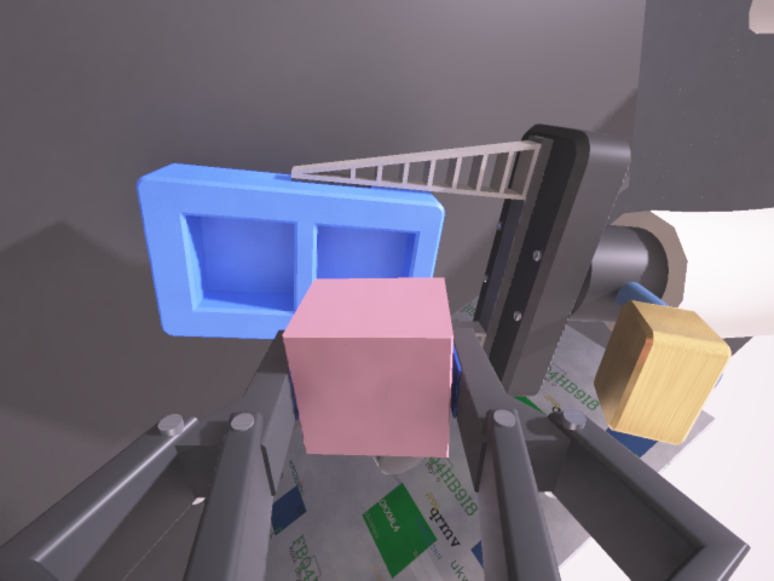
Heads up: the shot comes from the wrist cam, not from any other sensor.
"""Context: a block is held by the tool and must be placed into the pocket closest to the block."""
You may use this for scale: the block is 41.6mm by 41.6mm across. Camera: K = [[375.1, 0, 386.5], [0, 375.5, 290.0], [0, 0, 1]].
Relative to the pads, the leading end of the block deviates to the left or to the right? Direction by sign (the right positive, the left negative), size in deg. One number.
5
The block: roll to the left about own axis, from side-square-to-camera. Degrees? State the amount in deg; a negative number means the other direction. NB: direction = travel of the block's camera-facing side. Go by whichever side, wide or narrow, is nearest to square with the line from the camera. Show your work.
Across its leading end, its midline runs from (323, 332) to (441, 332)
Square to the camera, that would run from (323, 323) to (440, 341)
So it's rolled about 10° to the left
So: 10
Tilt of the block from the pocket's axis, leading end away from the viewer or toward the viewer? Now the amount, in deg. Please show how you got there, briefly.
If it were straight, the block would be seen about 35° from end-on
It's seen about 33° from end-on
Its back end leans 35 - 33 = 2° toward the viewer, so its leading end points away from the viewer
So: 2° away
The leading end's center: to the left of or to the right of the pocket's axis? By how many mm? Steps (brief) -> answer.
Leading end at (381, 332), pocket at (363, 275)
Gap along the axis ≈ 50.1 mm
Pushed straight in, it lands at (371, 271)
Its miss has a component of 8.3 px to the right
Scale that way ≈ 2.16 px/mm
Offset = 8.3 / 2.16 = 3.8 mm
So: 3.8 mm right
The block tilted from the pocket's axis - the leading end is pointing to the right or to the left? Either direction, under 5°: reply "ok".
Right
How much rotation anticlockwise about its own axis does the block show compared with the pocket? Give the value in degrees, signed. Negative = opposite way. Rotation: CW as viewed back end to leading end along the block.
9
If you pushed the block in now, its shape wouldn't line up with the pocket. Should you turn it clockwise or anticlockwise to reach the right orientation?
Turn it clockwise.
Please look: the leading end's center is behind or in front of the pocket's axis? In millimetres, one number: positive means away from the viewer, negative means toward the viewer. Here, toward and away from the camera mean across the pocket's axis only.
-1.6
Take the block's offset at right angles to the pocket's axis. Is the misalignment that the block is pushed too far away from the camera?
No
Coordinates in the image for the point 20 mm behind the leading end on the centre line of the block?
(376, 369)
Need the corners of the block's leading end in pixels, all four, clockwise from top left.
(316, 279), (442, 278), (440, 379), (330, 378)
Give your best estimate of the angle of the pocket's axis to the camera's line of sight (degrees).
26
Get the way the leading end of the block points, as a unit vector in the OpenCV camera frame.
[0.07, -0.45, 0.89]
